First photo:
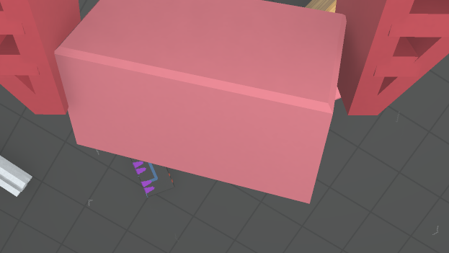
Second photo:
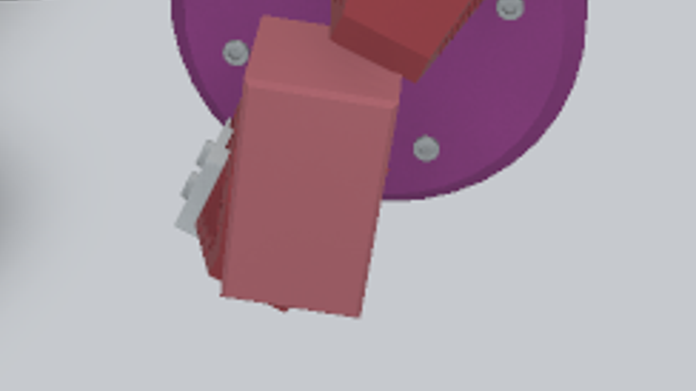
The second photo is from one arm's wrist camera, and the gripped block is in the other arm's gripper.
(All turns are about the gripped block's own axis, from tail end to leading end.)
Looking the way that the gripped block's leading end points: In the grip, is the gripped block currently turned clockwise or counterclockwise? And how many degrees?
clockwise, 17°
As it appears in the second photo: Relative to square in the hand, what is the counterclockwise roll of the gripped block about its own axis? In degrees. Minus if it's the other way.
17
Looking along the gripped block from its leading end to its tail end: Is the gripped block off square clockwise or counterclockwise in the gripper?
counterclockwise
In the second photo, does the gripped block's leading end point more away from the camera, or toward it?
toward
